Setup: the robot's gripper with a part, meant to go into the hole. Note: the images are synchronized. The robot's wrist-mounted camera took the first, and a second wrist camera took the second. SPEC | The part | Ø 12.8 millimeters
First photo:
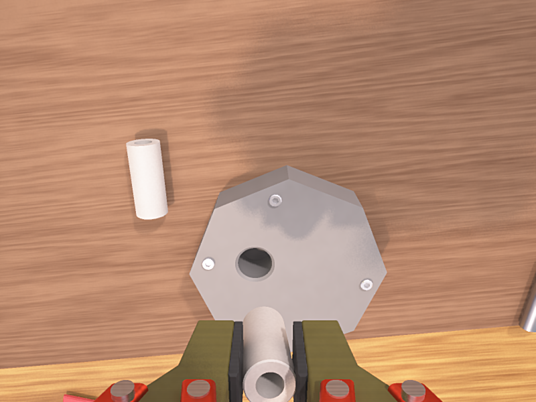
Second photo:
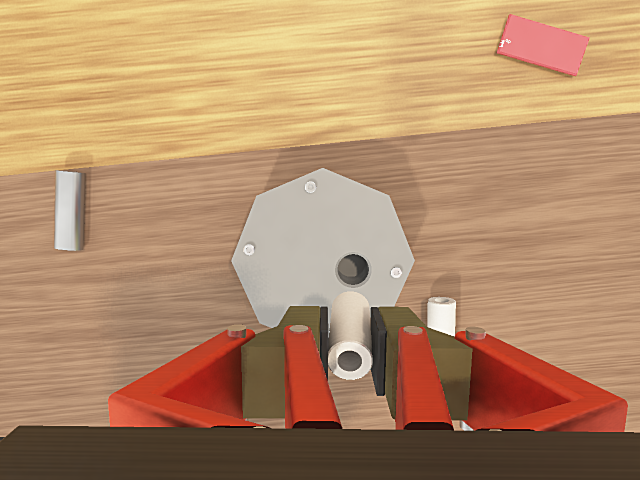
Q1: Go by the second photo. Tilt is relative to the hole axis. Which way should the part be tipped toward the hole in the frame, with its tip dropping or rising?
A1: dropping
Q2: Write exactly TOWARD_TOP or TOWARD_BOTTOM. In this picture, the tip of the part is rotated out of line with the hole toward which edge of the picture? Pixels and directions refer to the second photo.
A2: TOWARD_TOP
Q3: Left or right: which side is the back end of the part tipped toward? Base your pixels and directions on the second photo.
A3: Left
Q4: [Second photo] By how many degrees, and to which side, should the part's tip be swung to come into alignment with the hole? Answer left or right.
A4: 4 degrees, left
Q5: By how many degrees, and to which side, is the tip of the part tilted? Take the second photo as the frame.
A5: 4° to the right
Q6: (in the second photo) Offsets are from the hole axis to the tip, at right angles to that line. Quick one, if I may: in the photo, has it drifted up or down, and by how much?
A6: Down, 3.5 mm
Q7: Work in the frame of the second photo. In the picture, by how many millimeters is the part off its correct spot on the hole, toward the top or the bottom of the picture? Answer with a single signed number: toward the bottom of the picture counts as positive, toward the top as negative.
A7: +3.5 mm
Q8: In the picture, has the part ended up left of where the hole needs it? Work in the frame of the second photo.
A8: Yes
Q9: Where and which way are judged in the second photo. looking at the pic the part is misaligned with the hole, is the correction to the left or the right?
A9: to the right
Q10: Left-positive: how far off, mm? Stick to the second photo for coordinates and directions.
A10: 3.8 mm
